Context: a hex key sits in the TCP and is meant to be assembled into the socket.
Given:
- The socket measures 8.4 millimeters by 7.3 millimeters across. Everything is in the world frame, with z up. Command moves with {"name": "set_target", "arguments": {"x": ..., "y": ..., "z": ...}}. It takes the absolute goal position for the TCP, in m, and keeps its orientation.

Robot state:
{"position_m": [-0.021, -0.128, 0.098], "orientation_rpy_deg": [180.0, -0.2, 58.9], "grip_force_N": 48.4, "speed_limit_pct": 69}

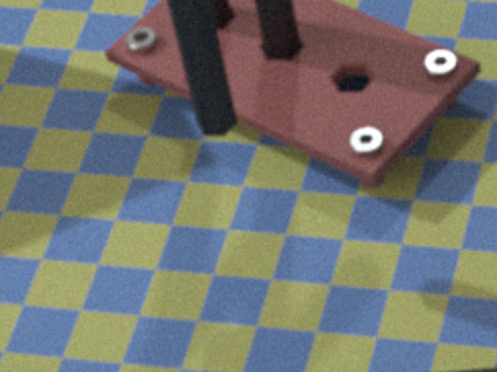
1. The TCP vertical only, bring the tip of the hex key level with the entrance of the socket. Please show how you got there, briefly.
Now at [-0.021, -0.128, 0.098]
Move by [0.000, 0.000, -0.019]
x: -0.021 + 0.000 = -0.021
y: -0.128 + 0.000 = -0.128
z: 0.098 - 0.019 = 0.079
Answer: {"name": "set_target", "arguments": {"x": -0.021, "y": -0.128, "z": 0.079}}

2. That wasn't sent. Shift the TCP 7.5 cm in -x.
{"name": "set_target", "arguments": {"x": -0.096, "y": -0.128, "z": 0.098}}
